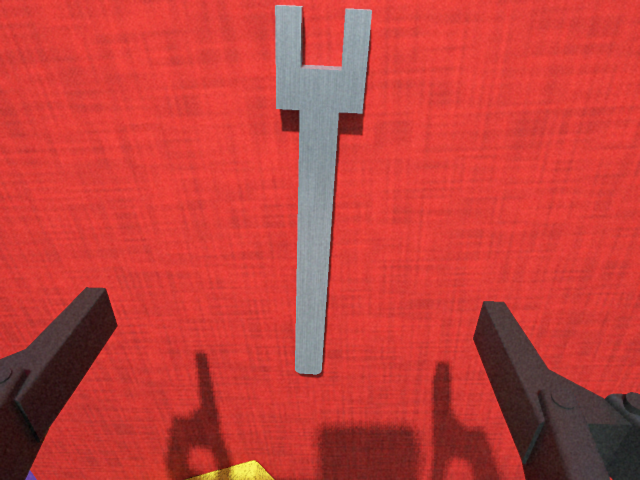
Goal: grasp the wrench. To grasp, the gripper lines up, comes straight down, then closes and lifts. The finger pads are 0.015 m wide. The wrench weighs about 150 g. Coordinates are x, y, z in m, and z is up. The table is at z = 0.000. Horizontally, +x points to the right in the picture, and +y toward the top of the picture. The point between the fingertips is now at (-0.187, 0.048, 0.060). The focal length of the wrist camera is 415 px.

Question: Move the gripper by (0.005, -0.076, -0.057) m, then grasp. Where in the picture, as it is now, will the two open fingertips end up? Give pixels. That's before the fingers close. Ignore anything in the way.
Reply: (212, 351) and (424, 359)

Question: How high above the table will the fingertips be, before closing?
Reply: 0.003 m

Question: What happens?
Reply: It's held firmly, and lifts cleanly.

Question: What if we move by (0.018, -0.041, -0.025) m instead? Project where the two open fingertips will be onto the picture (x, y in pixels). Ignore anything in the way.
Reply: (211, 347) and (484, 357)

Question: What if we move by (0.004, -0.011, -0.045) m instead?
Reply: (181, 254) and (449, 263)

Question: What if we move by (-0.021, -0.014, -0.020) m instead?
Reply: (89, 299) and (391, 310)

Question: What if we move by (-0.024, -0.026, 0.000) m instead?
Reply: (61, 367) and (387, 380)

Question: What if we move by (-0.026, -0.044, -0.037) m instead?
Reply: (120, 330) and (370, 339)
